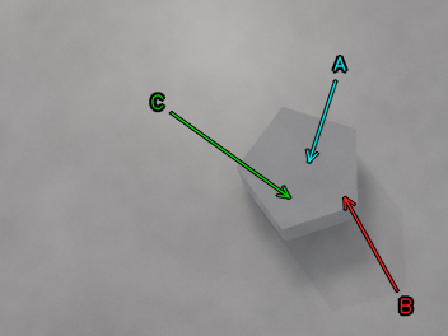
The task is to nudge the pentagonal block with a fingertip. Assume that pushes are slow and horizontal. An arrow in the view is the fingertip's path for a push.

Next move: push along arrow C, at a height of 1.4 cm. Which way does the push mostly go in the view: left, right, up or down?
right

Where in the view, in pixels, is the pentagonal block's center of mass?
(303, 175)

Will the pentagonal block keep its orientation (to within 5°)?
No.
